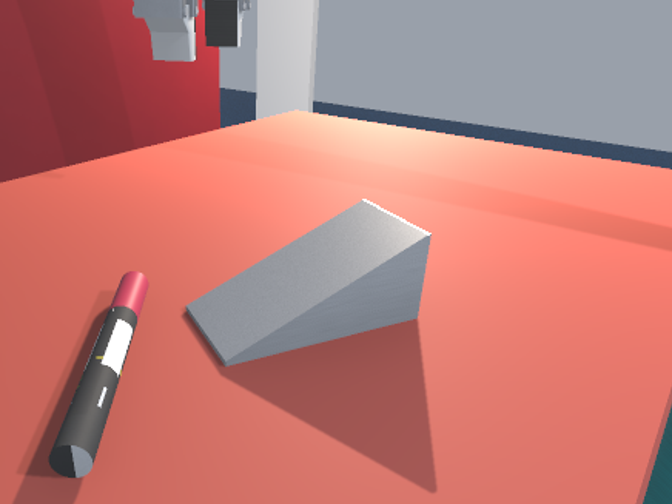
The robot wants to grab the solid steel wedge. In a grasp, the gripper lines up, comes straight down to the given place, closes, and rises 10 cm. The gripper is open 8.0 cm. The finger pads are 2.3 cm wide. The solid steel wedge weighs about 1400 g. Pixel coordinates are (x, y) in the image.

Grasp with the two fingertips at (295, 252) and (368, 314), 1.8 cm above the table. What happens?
It's held firmly, and lifts cleanly.
